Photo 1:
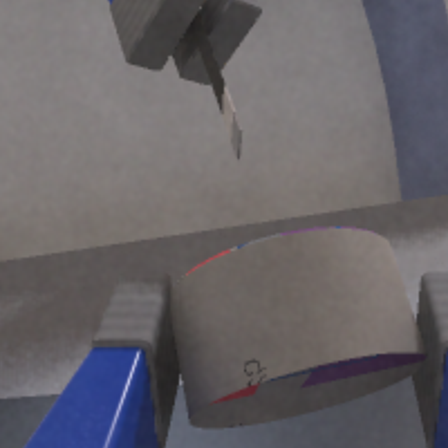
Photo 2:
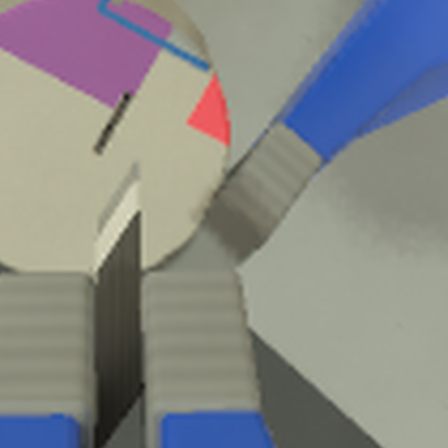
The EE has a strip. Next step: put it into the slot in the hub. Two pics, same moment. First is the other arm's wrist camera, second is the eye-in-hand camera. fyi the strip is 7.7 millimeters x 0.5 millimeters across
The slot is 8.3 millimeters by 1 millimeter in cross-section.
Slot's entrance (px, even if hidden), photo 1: (270, 269)
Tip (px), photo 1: (239, 145)
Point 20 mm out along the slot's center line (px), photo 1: (243, 159)
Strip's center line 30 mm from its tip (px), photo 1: (197, 26)
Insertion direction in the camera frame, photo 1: [0.24, 0.88, -0.42]
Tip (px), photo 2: (118, 191)
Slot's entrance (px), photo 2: (113, 124)
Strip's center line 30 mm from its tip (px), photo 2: (118, 366)
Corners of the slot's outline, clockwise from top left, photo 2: (126, 92), (134, 96), (100, 155), (93, 151)
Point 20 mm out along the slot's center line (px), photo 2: (116, 182)
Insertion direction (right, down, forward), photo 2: [-0.03, -0.36, 0.93]
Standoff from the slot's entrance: 23 mm
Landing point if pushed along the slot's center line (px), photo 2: (114, 124)
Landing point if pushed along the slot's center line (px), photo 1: (270, 269)

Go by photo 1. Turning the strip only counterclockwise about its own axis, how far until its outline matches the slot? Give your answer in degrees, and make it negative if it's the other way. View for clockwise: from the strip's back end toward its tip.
1

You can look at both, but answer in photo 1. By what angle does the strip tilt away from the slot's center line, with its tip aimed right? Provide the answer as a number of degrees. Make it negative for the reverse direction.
5

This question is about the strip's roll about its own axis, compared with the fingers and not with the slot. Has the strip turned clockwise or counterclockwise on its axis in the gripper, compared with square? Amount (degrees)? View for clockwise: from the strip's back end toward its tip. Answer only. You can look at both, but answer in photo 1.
Clockwise, 30 deg

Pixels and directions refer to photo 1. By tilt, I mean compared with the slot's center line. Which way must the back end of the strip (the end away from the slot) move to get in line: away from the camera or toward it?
Toward it

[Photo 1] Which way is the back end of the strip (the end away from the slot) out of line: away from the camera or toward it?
Away from the camera
